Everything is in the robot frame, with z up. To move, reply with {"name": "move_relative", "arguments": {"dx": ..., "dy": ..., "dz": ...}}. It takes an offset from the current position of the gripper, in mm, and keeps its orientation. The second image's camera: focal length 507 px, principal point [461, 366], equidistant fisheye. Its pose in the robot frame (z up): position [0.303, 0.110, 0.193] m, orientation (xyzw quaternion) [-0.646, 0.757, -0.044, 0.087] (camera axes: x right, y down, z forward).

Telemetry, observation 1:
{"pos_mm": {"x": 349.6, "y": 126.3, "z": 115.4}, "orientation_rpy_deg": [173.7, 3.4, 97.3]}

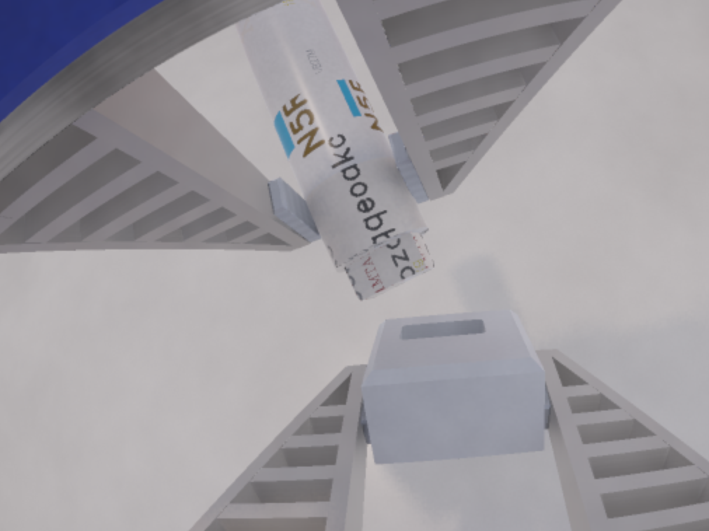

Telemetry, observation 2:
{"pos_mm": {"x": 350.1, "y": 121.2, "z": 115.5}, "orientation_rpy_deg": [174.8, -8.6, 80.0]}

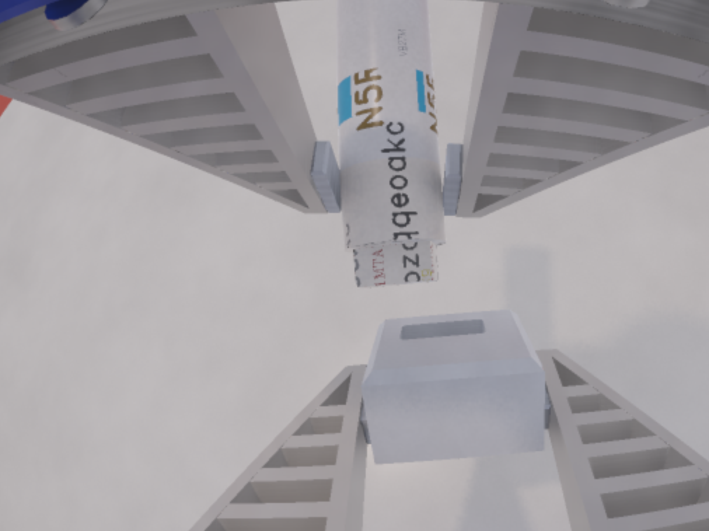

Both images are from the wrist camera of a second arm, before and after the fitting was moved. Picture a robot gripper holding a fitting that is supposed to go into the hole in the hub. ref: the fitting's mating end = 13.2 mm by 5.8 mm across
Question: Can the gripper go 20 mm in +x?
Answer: {"name": "move_relative", "arguments": {"dx": 20.0, "dy": 0.0, "dz": 0.0}}
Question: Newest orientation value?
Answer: [174.8, -8.6, 80.0]
